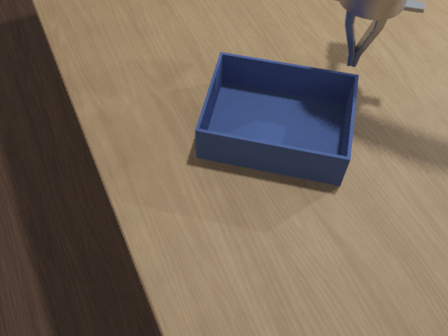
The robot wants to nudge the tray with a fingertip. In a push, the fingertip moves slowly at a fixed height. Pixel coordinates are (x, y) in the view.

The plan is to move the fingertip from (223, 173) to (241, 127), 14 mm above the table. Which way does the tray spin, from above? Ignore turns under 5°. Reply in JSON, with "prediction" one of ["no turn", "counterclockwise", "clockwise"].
{"prediction": "clockwise"}
